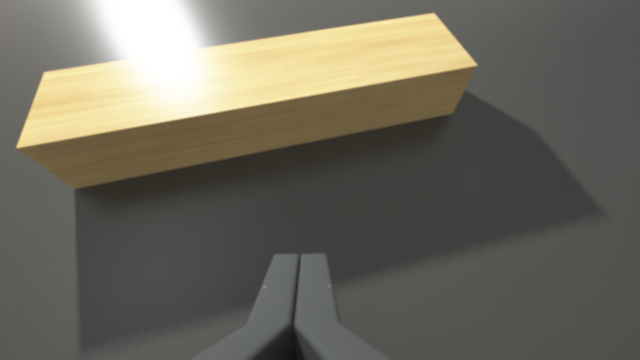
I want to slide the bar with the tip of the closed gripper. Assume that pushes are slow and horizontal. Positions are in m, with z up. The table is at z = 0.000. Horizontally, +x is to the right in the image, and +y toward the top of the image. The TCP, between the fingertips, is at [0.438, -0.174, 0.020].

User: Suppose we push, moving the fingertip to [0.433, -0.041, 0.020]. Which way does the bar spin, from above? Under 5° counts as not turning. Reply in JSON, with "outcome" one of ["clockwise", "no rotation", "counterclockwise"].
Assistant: {"outcome": "counterclockwise"}
